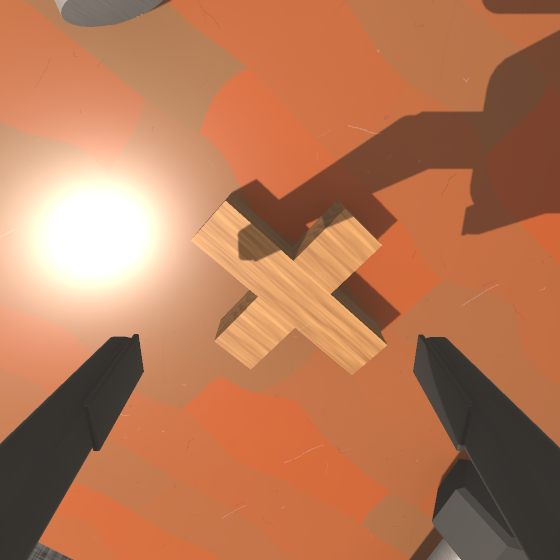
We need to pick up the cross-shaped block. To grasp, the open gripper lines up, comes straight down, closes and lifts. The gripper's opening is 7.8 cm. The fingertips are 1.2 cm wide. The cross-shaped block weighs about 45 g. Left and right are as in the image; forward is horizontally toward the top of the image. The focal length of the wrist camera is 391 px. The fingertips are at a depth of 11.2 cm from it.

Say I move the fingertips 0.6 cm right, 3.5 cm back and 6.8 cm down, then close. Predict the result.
A finger hits the cross-shaped block on the way in.

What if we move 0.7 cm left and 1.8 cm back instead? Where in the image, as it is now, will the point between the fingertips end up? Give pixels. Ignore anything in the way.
(257, 403)

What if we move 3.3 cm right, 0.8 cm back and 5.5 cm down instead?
(355, 300)
